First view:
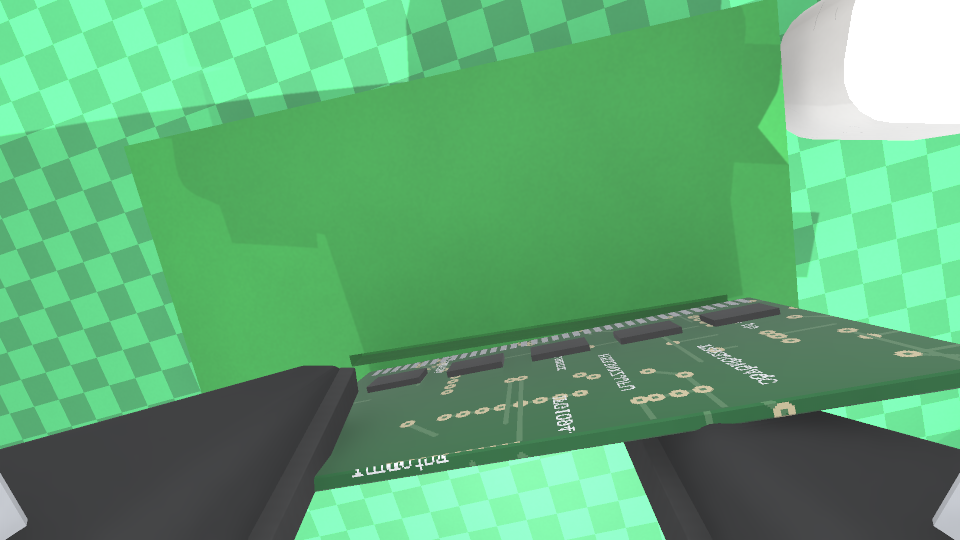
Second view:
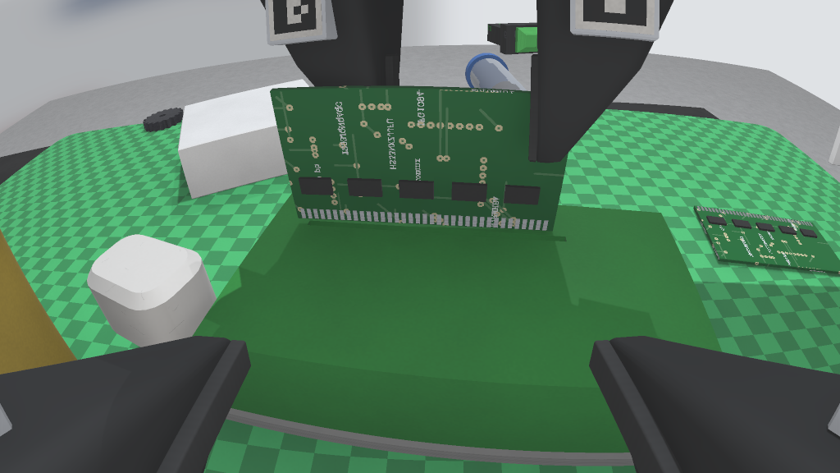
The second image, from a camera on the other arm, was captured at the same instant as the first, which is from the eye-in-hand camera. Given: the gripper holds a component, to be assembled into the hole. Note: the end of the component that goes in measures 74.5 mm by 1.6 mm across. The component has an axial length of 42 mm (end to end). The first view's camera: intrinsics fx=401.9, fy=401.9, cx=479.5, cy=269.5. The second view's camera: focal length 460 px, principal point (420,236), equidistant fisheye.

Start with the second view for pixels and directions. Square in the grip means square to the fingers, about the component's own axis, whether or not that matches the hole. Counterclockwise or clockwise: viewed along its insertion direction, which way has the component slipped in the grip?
It has slipped counterclockwise in the grip.

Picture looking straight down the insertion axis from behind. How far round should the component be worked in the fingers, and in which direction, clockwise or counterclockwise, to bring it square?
12.8° clockwise

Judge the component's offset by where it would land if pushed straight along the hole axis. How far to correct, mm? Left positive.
-3 mm

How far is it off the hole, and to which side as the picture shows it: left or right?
3 mm to the left

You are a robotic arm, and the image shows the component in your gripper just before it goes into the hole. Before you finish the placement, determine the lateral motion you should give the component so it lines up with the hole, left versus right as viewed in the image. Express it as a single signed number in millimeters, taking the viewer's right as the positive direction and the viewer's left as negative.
+3 mm

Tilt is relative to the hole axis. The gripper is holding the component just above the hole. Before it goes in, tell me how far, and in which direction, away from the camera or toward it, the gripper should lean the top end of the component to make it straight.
6.9 degrees, away from the camera

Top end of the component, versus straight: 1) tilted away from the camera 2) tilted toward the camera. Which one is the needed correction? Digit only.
1

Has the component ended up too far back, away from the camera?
Yes

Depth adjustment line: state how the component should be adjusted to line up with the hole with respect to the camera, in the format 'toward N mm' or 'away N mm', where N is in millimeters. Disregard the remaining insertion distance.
toward 2 mm

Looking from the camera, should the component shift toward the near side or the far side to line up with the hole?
Near side

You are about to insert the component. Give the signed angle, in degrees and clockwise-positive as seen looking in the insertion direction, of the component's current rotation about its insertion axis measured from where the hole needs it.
-2.6°

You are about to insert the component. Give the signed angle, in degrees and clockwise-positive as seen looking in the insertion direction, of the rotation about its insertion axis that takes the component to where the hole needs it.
+2.6°

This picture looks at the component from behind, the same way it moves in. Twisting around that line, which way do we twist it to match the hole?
Clockwise.
